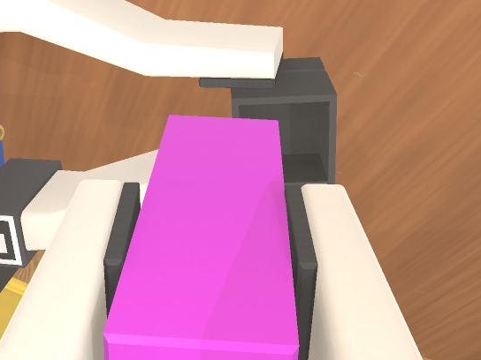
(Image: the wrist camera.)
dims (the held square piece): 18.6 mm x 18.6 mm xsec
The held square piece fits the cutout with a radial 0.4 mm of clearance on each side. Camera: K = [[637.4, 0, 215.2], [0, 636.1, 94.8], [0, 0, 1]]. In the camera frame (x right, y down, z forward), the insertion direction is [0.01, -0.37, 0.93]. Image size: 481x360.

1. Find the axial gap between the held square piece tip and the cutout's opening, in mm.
26.3
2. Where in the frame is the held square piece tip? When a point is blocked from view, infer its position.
(221, 164)
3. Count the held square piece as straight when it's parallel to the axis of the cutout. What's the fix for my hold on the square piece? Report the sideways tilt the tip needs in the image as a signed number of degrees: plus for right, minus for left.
-3°
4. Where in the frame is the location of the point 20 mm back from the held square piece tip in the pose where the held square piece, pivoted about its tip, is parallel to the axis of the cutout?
(221, 227)
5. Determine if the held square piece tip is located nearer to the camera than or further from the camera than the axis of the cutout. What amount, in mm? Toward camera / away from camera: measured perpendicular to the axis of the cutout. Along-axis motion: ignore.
10.5 mm nearer
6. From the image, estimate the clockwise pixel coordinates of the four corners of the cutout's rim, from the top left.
(238, 105), (329, 101), (328, 181), (241, 184)
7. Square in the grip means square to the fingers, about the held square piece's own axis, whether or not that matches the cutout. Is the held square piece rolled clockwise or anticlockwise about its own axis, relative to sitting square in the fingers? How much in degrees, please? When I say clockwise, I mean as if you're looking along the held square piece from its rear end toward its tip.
1° clockwise
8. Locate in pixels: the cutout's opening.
(284, 144)
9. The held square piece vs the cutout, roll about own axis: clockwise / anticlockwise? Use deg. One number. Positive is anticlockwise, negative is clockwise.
-5
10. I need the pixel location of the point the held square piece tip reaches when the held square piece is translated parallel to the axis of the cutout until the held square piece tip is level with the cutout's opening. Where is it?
(221, 106)
